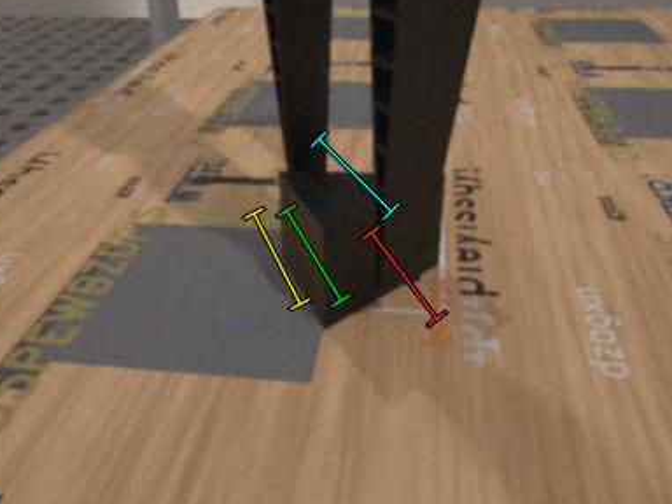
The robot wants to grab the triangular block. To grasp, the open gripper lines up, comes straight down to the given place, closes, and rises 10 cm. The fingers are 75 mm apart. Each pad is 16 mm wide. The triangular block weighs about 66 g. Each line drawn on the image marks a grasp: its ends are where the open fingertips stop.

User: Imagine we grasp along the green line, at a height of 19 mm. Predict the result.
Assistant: It's held firmly, and lifts cleanly.
